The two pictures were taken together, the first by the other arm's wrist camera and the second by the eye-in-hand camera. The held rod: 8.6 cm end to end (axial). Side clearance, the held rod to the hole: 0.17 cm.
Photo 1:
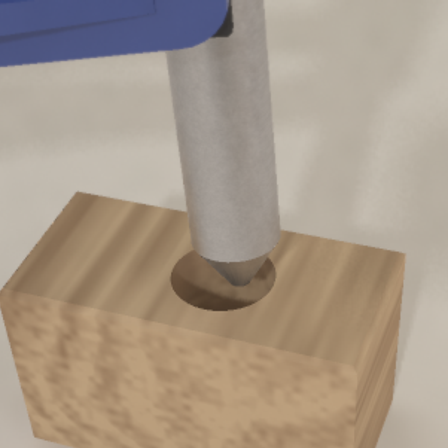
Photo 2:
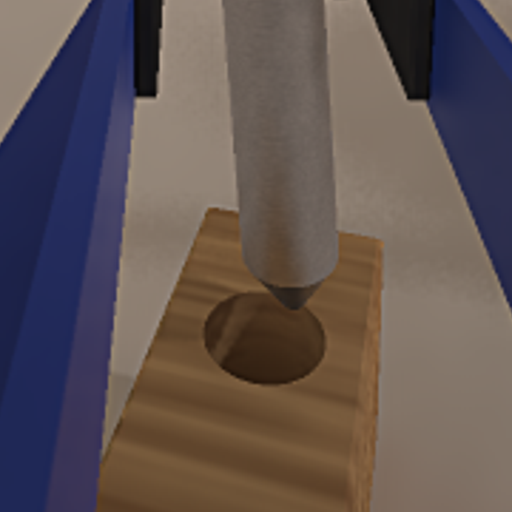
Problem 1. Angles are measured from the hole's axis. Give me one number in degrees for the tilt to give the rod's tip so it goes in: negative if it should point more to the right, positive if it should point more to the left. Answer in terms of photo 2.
+4°
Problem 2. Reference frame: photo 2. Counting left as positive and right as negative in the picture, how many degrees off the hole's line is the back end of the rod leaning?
4°
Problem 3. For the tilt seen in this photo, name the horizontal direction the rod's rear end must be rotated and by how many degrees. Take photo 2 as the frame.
Right, 4°
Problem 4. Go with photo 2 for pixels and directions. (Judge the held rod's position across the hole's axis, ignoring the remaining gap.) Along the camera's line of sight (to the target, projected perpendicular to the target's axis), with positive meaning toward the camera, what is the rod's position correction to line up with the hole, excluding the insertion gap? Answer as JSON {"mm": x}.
{"mm": 4}
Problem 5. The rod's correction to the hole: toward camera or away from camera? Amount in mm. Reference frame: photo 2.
Toward camera, 4 mm.
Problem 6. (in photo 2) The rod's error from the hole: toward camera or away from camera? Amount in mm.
Away from camera, 4 mm.
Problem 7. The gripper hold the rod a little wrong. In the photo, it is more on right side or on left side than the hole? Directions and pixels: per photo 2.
Right side
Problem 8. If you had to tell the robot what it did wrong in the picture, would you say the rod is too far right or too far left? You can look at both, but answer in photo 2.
I'd say it's too far right.
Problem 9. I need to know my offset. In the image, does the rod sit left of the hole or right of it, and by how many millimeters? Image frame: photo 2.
Right of it, 4 mm
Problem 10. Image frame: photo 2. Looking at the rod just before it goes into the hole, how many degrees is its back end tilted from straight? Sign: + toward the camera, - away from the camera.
+4°
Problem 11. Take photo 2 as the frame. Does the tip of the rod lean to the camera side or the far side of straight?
It leans to the far side, by 4°.
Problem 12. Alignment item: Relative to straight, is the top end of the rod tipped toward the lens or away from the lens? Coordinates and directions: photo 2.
The top end is tipped 4° toward the lens.
